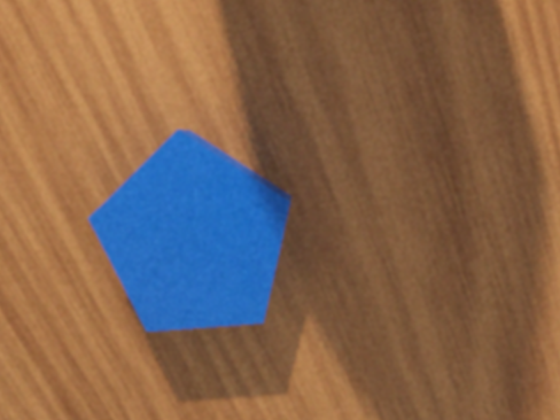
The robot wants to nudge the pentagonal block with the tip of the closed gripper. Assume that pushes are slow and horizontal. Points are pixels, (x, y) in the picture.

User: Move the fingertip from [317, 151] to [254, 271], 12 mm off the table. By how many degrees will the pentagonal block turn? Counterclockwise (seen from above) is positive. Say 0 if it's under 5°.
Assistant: -38
